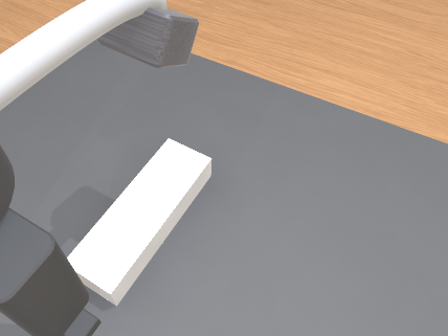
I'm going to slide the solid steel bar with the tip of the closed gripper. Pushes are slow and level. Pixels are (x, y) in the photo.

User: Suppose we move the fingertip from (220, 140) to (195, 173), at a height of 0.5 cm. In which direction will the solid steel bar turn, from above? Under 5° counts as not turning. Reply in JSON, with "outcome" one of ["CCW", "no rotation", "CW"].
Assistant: {"outcome": "no rotation"}
